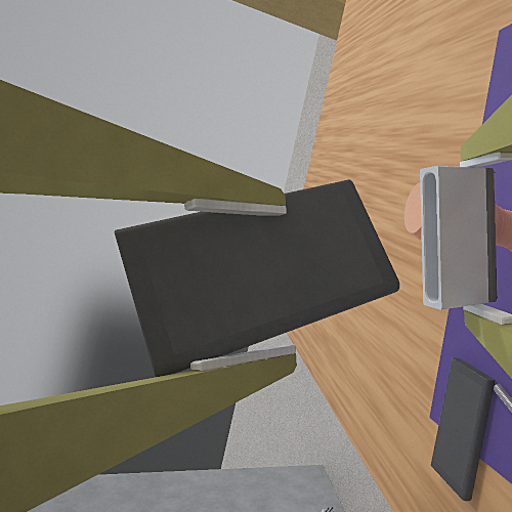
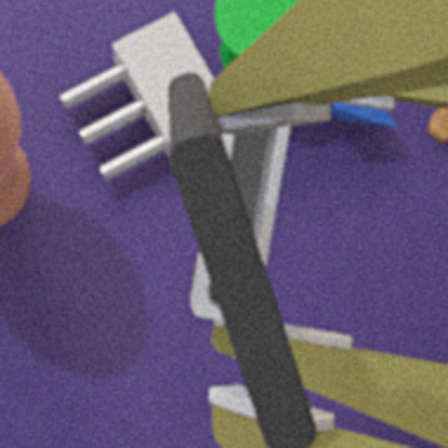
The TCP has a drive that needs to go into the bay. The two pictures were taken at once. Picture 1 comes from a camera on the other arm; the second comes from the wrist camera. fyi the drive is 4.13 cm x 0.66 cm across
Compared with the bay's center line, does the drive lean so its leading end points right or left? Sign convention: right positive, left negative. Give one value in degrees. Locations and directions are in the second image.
1

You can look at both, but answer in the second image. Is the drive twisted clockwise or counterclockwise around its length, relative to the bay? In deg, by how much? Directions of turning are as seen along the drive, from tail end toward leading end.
28° counterclockwise

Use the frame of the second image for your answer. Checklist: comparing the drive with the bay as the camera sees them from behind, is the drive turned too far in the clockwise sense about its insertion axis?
No

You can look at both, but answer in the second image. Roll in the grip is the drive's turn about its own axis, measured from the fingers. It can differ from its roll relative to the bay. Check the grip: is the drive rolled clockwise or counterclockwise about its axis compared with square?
counterclockwise

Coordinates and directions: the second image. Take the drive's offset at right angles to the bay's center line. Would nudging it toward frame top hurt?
Yes

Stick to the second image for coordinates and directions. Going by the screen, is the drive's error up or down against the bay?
The error is up on the screen.

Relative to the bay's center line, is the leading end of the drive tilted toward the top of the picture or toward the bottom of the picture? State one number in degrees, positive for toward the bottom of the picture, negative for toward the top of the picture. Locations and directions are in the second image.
-12

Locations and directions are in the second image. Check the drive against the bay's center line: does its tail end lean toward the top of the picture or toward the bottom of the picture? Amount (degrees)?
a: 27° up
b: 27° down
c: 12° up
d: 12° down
d

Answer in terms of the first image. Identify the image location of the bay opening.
(430,237)

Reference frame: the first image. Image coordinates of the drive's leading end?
(372,233)

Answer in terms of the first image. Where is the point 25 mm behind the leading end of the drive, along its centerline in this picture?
(298,255)

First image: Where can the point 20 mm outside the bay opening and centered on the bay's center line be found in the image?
(375,240)

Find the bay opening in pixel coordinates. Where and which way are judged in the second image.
(245,201)

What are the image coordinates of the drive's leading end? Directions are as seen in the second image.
(218,184)

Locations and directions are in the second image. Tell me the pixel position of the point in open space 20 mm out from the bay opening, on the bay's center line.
(255,200)

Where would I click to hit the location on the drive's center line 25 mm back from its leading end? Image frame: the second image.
(225,216)

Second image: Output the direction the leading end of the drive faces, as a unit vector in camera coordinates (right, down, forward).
[0.04, -0.24, 0.97]

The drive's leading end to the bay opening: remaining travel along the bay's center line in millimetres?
17.8 mm

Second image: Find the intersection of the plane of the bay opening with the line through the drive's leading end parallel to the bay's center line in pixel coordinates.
(212,186)

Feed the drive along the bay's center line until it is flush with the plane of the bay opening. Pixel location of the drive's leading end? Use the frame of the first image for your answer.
(420,231)
